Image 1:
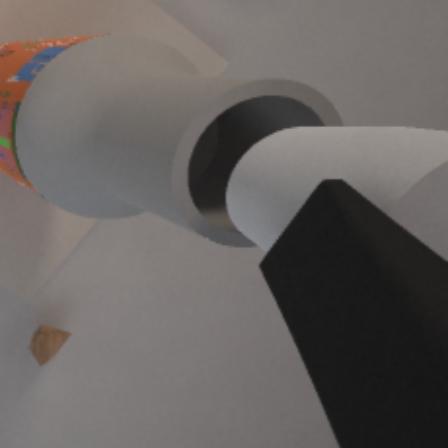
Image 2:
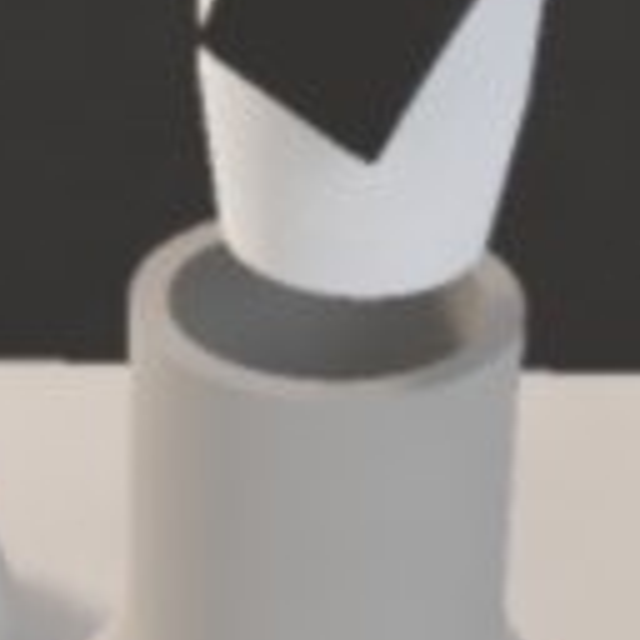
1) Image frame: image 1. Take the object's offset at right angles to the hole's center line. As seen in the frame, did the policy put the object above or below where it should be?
Below
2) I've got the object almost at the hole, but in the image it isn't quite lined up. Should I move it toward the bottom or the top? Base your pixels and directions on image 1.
top
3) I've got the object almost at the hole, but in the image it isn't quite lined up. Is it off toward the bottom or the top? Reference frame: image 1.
bottom
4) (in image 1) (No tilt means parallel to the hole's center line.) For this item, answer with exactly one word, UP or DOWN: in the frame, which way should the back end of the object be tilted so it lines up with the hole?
UP
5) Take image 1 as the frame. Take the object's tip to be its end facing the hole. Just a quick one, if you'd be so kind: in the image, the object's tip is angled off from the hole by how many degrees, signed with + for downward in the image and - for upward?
-2.0°
